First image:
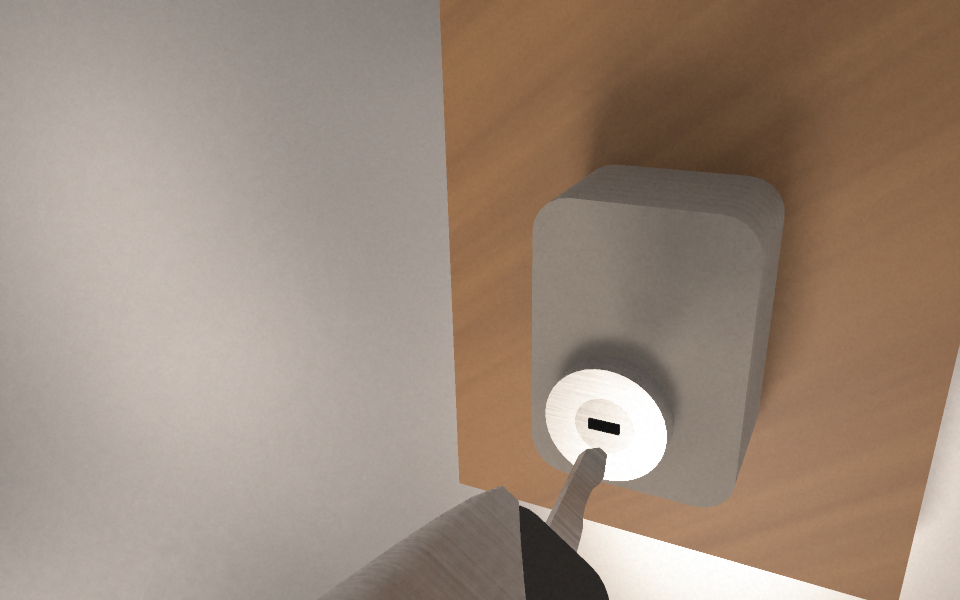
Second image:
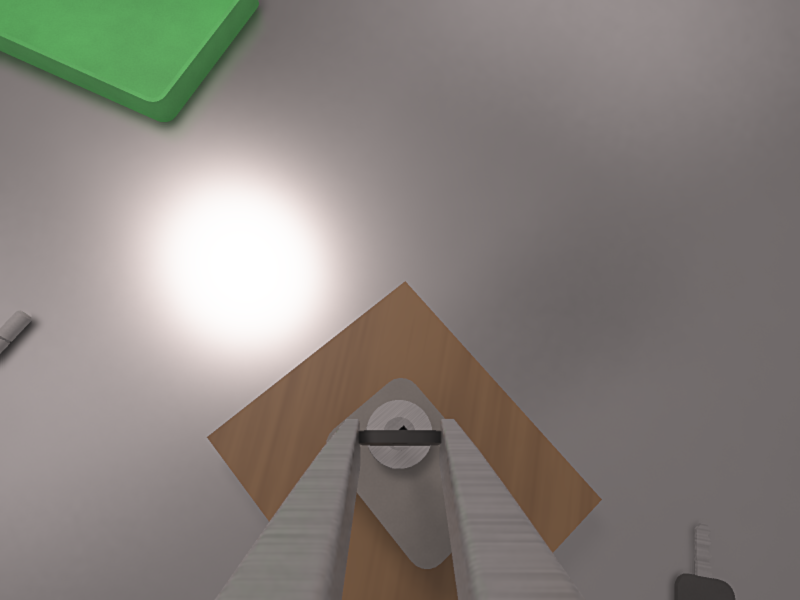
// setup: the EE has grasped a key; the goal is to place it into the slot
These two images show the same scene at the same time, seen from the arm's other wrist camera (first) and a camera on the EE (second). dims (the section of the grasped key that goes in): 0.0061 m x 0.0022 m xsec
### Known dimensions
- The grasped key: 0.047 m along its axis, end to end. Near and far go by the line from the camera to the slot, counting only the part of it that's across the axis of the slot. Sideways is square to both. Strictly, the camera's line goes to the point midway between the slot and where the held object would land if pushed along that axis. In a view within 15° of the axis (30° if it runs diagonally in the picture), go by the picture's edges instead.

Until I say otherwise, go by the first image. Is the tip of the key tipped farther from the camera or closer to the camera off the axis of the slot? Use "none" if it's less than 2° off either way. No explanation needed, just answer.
none
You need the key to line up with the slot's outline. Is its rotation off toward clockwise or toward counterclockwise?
It's off toward clockwise.
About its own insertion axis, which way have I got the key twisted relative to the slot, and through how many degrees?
Clockwise, through 41 degrees.
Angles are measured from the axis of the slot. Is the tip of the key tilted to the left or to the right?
The tip is tilted to the left.
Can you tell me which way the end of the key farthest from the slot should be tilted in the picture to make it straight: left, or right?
Left
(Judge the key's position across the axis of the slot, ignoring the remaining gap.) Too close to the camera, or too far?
Too close.
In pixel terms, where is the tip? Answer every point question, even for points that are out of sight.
(599, 453)
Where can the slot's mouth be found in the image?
(603, 426)
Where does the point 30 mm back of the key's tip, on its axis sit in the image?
(547, 569)
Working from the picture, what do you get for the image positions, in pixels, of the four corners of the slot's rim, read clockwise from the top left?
(588, 417), (620, 424), (619, 435), (587, 428)
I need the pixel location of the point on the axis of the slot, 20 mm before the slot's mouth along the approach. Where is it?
(567, 482)
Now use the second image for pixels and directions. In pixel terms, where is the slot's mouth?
(399, 433)
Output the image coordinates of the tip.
(400, 443)
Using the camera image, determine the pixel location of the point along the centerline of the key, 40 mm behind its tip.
(400, 437)
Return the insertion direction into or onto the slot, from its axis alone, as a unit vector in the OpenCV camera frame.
[-0.08, 0.32, 0.94]
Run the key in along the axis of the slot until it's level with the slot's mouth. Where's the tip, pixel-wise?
(397, 445)
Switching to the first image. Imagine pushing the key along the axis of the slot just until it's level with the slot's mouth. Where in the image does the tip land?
(621, 418)
